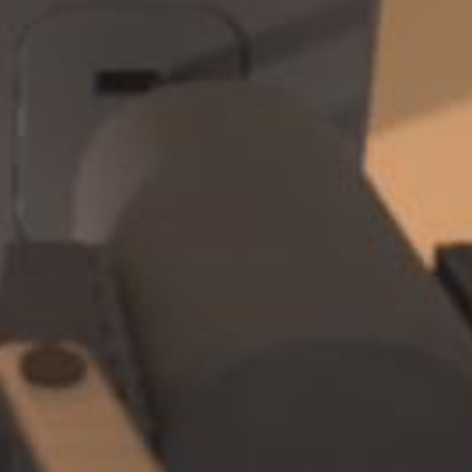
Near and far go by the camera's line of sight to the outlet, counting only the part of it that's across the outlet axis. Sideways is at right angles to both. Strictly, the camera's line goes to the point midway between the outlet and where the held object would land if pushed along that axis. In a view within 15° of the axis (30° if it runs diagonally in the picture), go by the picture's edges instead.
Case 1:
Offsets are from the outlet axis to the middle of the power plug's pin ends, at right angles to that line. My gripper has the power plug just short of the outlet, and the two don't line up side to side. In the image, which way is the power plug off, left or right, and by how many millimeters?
Right, 5.1 mm
